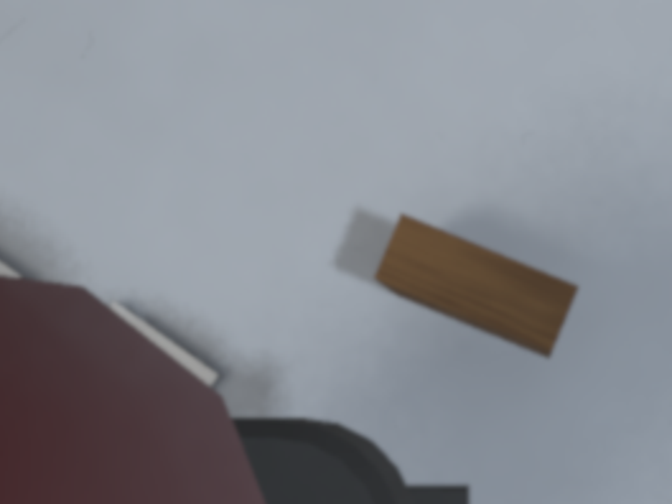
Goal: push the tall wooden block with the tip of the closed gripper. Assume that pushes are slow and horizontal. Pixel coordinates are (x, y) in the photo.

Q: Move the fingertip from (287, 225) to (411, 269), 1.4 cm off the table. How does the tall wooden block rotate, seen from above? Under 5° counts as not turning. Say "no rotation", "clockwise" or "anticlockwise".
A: no rotation
